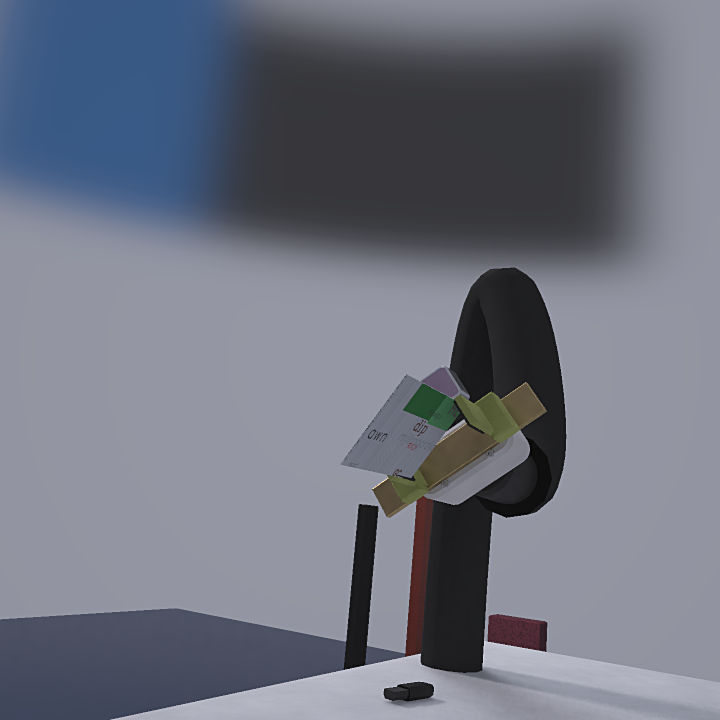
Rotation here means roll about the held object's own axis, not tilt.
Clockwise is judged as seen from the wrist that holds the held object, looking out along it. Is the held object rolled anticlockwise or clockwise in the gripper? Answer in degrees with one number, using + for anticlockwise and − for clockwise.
-19
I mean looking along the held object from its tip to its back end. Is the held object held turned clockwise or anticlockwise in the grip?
anticlockwise
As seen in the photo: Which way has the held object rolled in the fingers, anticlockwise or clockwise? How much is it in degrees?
19 degrees anticlockwise
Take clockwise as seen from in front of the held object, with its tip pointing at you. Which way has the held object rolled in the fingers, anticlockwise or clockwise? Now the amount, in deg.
19 degrees anticlockwise
